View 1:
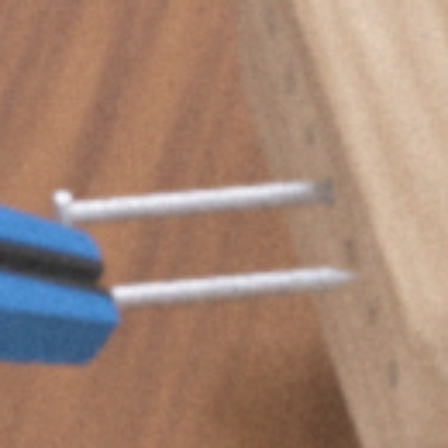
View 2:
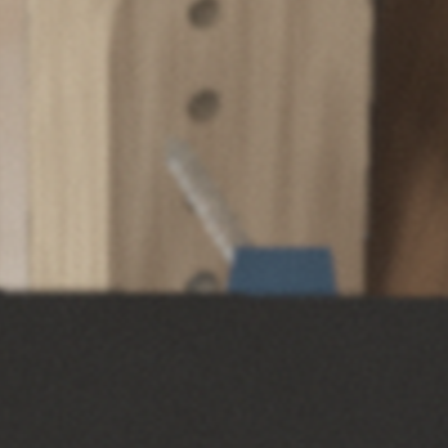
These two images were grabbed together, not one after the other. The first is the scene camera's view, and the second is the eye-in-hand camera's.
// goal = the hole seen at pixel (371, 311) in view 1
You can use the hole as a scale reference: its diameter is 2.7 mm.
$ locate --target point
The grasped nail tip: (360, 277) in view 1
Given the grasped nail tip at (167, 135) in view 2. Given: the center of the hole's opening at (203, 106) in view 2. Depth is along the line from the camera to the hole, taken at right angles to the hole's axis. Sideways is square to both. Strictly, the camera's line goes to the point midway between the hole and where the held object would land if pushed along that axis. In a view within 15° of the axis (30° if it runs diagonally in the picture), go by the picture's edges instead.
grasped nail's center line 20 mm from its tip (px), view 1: (142, 298)
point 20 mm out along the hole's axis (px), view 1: (154, 332)
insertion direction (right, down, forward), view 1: [0.99, -0.09, 0.13]
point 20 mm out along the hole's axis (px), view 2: (299, 242)
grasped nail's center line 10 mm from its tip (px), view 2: (209, 202)
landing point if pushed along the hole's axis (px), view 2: (162, 128)
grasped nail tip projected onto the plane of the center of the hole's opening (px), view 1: (373, 276)

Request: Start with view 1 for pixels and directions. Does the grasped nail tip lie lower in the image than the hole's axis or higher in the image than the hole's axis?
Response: higher

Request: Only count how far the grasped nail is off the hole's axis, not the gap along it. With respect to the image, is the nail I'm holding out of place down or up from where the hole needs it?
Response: up

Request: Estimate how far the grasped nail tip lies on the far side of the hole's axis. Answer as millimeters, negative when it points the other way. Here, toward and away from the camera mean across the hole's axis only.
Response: -1.5

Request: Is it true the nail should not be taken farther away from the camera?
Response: No
